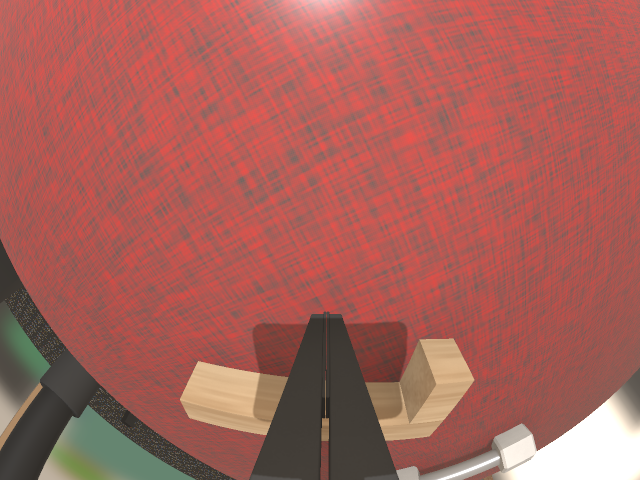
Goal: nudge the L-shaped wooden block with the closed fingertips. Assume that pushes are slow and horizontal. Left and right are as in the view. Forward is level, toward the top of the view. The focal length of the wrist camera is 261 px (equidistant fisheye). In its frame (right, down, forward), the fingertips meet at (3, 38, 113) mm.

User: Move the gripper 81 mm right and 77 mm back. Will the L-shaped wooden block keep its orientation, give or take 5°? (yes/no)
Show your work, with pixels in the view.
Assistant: The push goes from (326, 324) to (442, 401).
In the view, it goes mostly right.
The center of mass is at (336, 406). Projected to the push's height, it's at (336, 398).
The push's line passes above the center of mass.
Pushing right, above the center of mass, turns it clockwise.
Answer: no
